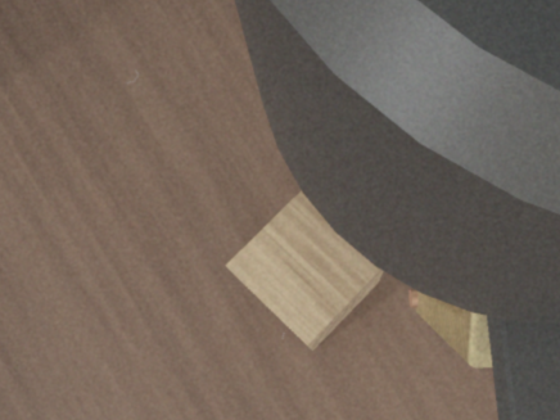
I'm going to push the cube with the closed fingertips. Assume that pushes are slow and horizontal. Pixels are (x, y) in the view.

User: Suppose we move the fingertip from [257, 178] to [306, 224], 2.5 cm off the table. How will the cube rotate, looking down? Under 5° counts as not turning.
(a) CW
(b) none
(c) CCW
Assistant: a
